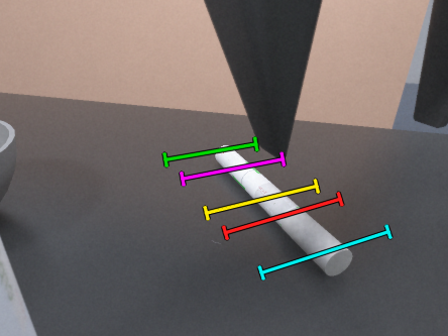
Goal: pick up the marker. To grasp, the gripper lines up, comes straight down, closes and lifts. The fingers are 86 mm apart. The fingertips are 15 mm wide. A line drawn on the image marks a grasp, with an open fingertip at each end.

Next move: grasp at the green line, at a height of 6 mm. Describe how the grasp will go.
The fingers miss it, and close on air.
